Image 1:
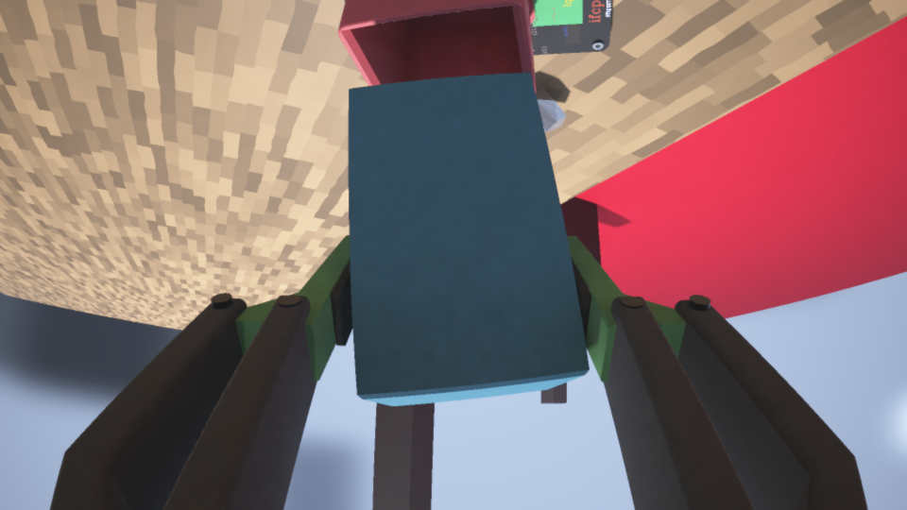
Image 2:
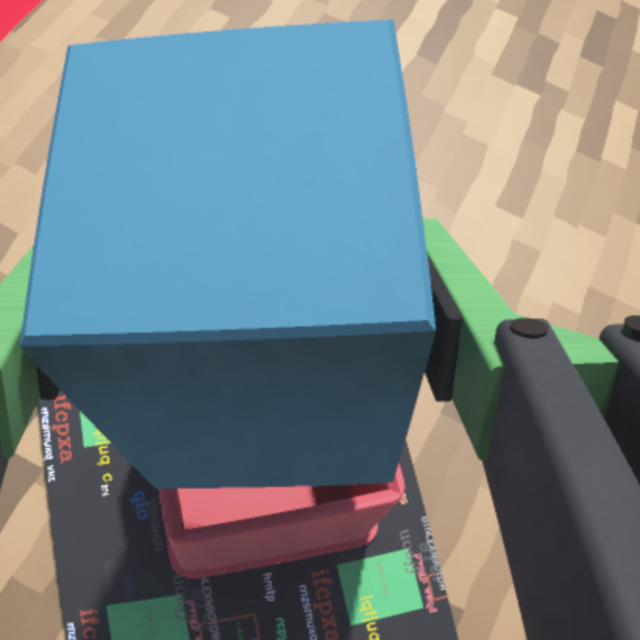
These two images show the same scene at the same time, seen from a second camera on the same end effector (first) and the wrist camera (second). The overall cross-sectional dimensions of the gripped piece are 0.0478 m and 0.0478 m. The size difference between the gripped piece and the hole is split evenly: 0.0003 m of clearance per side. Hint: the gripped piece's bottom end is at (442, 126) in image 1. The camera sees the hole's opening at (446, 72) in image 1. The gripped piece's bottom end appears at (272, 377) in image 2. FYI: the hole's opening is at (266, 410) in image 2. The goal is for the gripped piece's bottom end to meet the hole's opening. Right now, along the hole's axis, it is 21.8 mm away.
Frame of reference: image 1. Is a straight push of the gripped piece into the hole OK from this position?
No. Swing the gripped piece's tail end 7° left, pivoting on its leading end. Turn it 11° counterclockwise, as seen from its tail end. Then slide it straight in.
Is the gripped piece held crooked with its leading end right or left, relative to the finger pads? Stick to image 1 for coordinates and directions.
left
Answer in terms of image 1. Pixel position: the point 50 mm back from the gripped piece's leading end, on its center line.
(460, 286)
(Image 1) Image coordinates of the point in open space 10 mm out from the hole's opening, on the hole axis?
(445, 96)
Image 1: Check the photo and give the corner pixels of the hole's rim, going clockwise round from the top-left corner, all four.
(349, 34), (512, 10), (527, 108), (397, 119)
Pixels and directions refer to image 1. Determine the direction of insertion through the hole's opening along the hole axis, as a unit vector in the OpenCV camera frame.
[0.03, -0.95, 0.31]
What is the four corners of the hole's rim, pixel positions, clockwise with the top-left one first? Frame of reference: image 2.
(149, 335), (341, 303), (390, 487), (181, 528)
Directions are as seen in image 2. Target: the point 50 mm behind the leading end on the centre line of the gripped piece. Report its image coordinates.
(247, 266)
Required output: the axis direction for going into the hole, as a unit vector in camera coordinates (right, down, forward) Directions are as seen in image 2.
[-0.01, 0.51, 0.86]
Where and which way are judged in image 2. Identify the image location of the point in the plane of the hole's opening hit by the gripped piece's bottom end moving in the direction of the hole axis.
(267, 410)
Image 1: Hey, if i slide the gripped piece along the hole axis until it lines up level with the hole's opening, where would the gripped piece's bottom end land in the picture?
(445, 71)
